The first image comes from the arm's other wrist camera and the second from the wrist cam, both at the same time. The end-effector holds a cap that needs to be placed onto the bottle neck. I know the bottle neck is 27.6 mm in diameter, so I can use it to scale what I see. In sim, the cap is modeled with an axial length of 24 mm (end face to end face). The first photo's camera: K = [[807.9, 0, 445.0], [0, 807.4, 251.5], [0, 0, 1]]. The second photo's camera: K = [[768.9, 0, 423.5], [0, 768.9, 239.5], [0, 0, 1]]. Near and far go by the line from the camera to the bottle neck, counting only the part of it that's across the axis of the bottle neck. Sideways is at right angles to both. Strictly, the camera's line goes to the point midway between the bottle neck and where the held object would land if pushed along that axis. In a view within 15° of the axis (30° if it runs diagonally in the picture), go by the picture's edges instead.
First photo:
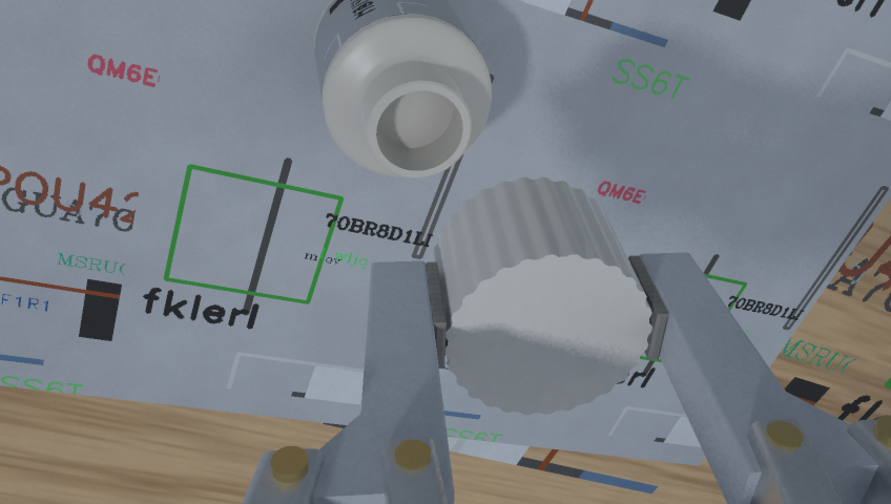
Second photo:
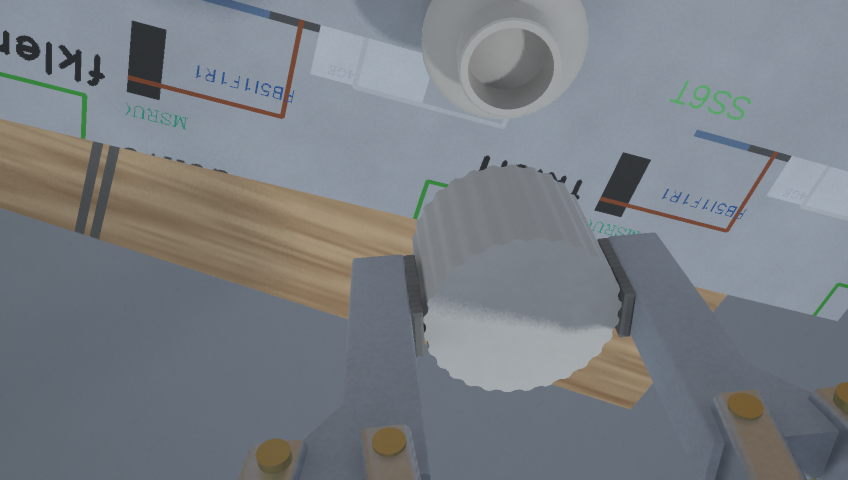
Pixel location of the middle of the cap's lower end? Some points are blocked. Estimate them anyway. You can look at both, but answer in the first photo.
[523, 256]

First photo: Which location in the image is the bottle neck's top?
[420, 132]

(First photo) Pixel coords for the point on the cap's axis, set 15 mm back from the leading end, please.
[538, 306]

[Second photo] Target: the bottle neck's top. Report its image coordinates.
[510, 70]

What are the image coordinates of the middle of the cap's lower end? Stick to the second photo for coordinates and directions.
[498, 241]

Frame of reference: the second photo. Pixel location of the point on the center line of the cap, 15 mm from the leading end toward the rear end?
[512, 288]

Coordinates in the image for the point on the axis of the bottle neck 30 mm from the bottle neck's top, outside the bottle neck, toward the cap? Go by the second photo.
[522, 121]

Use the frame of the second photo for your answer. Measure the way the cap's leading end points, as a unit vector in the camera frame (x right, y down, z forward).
[-0.09, -0.56, 0.82]

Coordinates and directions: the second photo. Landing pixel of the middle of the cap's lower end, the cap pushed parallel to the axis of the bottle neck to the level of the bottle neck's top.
[478, 94]

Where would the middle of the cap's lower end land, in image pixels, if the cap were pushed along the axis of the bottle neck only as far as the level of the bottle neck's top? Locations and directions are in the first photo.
[453, 106]

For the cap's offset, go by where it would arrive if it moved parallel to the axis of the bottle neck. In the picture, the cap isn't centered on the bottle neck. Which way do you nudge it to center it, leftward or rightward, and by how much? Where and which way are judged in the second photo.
Rightward, 9.5 mm

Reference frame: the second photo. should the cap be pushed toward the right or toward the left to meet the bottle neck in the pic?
toward the right

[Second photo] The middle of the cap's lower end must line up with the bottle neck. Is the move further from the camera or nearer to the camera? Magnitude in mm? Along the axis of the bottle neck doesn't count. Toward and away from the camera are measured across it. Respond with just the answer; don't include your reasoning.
4.9 mm nearer

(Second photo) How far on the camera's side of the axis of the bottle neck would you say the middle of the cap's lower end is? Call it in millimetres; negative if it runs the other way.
-4.9

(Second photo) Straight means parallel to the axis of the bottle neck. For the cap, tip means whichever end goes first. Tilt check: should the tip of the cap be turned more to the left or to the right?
right

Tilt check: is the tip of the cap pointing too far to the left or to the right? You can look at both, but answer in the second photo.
left
